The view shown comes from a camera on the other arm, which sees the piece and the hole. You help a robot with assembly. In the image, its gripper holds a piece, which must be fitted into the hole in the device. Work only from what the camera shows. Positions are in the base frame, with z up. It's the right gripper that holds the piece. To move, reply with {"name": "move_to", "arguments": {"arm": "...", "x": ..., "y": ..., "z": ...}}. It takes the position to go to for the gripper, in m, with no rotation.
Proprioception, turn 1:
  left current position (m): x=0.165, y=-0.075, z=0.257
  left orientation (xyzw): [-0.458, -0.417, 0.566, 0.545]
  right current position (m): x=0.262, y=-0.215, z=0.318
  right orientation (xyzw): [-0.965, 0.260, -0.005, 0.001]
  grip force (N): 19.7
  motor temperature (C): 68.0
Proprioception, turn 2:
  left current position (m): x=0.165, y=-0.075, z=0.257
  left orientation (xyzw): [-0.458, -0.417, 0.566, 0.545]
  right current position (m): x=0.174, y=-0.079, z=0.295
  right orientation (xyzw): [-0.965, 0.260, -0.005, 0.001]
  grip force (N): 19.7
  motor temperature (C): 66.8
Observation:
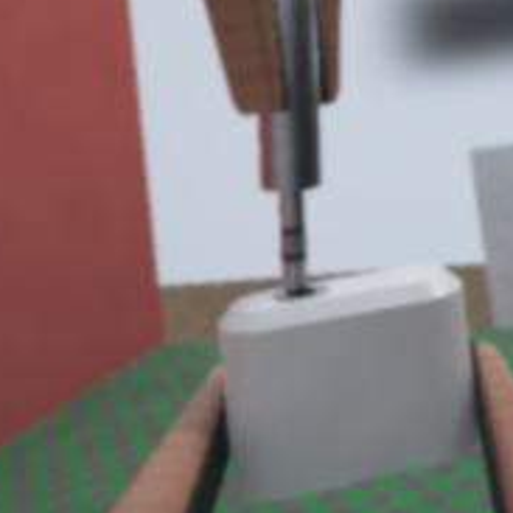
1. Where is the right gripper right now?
x=0.174, y=-0.079, z=0.295
